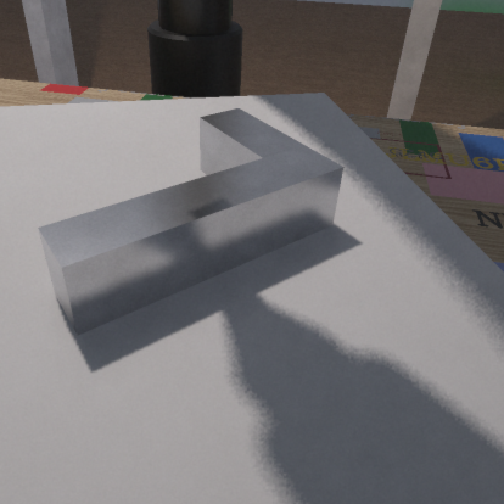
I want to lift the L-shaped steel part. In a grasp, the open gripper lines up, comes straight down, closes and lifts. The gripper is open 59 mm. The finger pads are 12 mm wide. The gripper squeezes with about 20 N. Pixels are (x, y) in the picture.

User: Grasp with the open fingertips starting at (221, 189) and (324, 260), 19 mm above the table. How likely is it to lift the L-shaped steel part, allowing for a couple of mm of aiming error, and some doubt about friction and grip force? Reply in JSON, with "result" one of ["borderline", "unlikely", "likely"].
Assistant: {"result": "likely"}
